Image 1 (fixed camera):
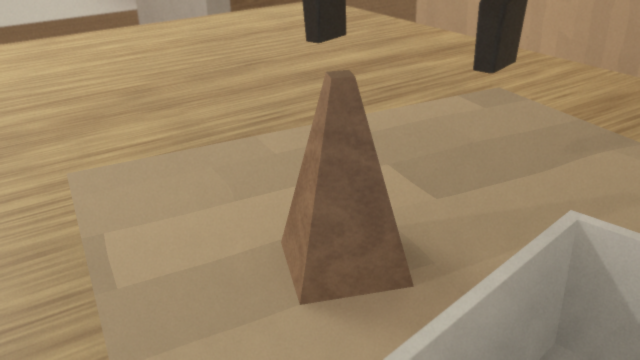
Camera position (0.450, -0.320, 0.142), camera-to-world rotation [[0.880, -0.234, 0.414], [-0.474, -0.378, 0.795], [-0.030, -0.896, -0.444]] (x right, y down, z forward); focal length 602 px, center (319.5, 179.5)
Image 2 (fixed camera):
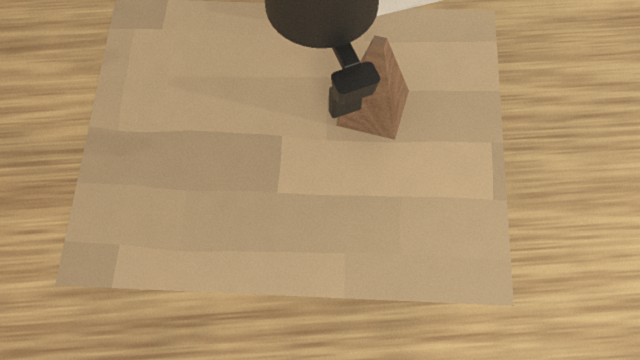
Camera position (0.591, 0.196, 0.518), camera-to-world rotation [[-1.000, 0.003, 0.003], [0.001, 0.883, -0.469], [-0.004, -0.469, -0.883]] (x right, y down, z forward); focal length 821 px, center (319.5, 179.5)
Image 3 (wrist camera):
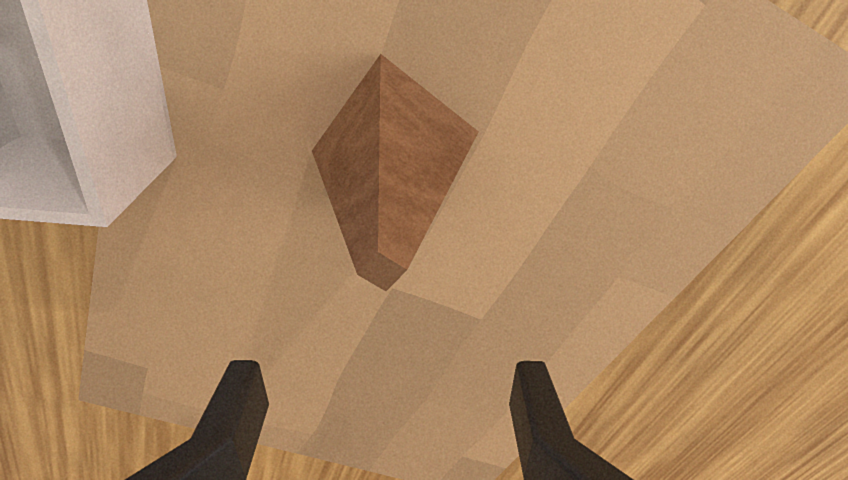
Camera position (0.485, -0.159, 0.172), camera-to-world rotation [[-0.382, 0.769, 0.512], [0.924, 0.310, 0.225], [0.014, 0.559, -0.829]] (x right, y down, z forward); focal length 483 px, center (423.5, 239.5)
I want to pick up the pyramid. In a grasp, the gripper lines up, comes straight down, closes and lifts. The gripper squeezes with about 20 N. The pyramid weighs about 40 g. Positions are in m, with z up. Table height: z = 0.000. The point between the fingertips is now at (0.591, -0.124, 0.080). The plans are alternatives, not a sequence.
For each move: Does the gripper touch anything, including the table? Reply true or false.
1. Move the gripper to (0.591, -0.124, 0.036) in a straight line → false
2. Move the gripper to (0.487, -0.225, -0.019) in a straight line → true
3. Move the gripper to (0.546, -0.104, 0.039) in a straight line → true
